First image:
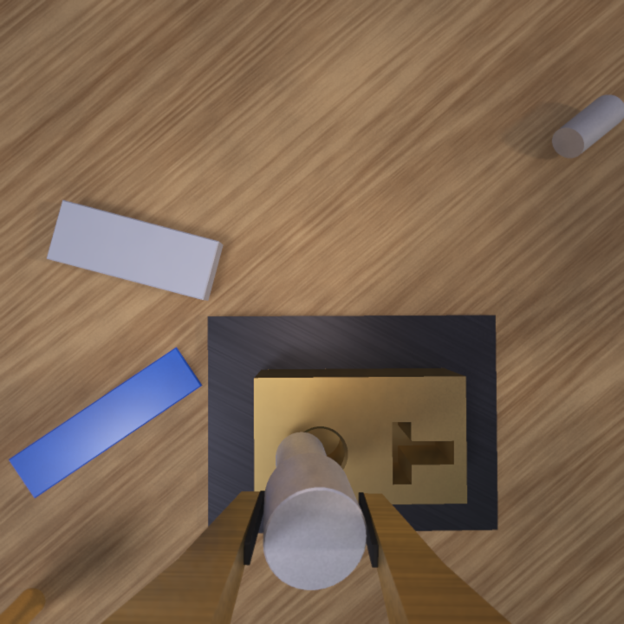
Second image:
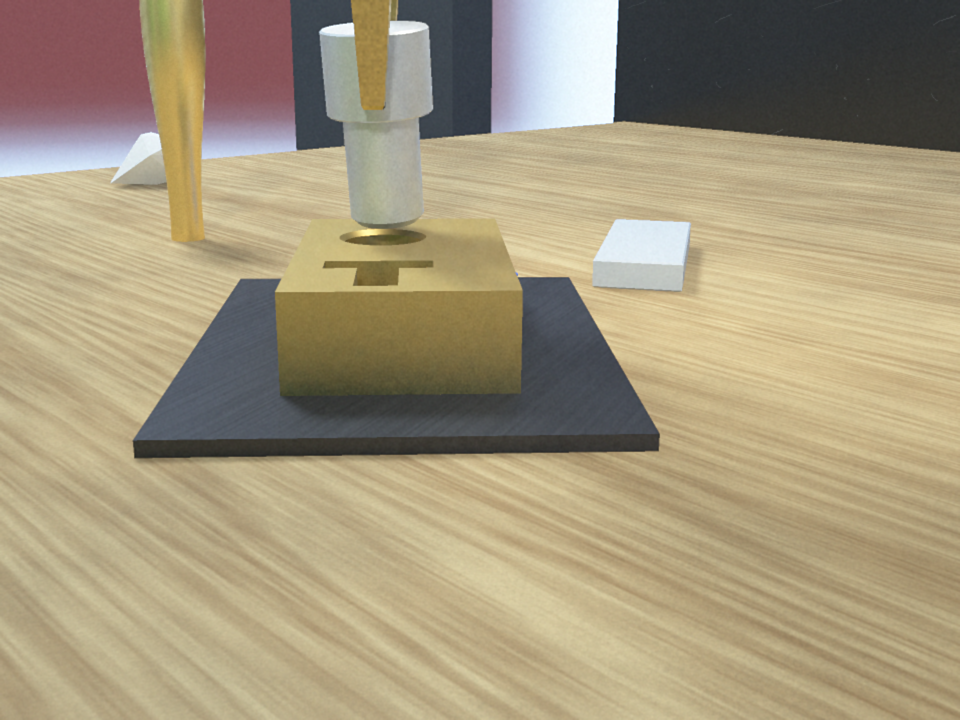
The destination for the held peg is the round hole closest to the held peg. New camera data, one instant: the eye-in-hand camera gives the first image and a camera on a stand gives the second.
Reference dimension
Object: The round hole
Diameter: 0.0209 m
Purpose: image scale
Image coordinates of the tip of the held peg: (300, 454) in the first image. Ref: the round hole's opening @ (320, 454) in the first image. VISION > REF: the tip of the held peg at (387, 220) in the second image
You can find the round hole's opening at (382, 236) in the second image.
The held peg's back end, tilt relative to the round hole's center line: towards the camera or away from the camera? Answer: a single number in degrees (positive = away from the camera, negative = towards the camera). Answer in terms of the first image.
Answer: 3
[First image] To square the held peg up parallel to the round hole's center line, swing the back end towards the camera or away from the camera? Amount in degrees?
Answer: Towards, 3°
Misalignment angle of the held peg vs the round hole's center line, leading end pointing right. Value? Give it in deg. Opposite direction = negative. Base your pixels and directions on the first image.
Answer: -6
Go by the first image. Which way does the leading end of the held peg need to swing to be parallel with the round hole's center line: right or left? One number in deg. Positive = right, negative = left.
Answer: 6
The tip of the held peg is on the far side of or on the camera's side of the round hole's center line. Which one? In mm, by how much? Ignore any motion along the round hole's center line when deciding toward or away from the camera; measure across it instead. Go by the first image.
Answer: Camera's side, 1.4 mm
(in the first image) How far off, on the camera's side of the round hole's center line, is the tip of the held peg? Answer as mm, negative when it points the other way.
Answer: 1.4
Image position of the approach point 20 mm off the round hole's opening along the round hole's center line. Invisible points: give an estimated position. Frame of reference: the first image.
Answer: (322, 475)
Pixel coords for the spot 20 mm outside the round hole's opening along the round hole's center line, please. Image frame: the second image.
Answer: (381, 162)
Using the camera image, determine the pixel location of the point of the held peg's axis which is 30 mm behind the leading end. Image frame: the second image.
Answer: (380, 111)
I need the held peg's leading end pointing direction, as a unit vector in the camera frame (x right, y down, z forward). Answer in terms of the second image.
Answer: [0.04, 0.92, 0.39]
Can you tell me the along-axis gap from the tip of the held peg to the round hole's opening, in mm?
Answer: 3.0 mm
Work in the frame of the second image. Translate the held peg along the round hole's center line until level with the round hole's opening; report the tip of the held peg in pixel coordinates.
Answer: (388, 231)
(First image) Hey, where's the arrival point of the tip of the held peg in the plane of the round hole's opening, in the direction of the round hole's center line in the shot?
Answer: (300, 451)
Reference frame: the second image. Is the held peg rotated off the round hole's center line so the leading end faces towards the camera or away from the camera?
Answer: Away
